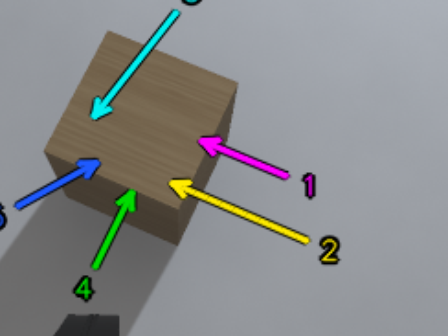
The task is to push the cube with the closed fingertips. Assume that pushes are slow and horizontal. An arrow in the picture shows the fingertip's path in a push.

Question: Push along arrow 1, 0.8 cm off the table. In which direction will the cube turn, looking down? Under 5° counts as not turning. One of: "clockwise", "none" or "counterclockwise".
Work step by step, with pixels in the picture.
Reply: The push goes from (285, 175) to (202, 141).
In the picture, it goes mostly left.
The center of mass is at (145, 144). Projected to the push's height, it's at (146, 160).
The push's line passes above the center of mass.
Pushing left, above the center of mass, turns it counterclockwise.
Answer: counterclockwise
